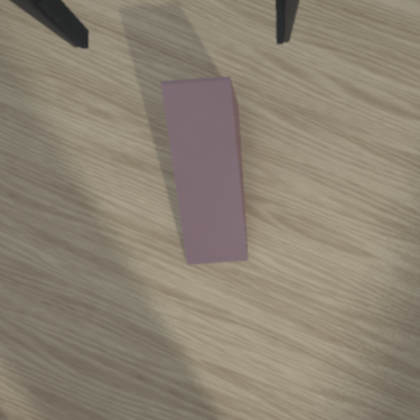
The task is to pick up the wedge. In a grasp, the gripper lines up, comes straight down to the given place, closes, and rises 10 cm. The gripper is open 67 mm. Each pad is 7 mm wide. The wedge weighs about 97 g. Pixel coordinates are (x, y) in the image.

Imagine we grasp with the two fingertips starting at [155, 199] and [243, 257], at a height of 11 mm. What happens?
It slips out of the fingers as they lift.
